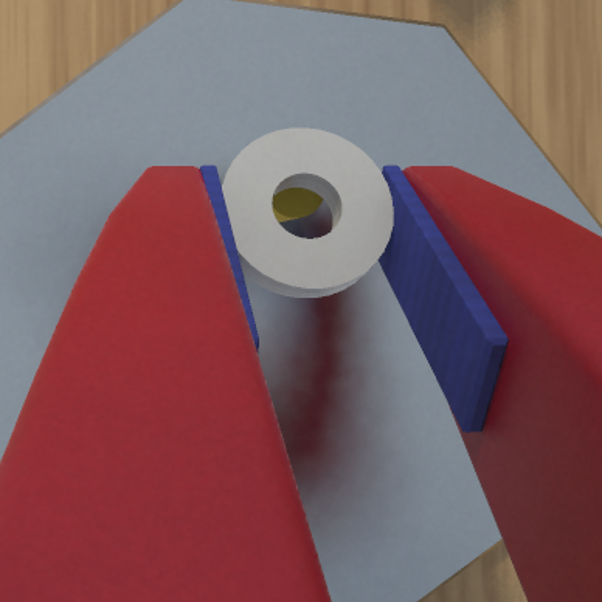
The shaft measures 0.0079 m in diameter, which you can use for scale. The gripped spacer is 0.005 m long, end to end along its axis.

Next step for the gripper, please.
Swing the gripped spacer's back end 3 degrees left and 18 degrees down in the image, pivoting on its leading end. Shift the gripped spacer 4.2 mm up in the image. Then push it straight on.
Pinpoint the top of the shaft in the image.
(295, 188)
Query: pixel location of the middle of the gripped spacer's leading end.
(298, 218)
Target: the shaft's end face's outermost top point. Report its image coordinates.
(295, 158)
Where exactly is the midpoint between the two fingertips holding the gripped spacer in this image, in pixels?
(294, 204)
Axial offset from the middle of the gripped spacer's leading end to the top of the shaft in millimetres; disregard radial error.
Hard to tell from nearly end-on: roughly 0 to 12 mm. A look from the side would help.
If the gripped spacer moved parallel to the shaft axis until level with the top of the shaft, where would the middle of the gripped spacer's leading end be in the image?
(292, 220)
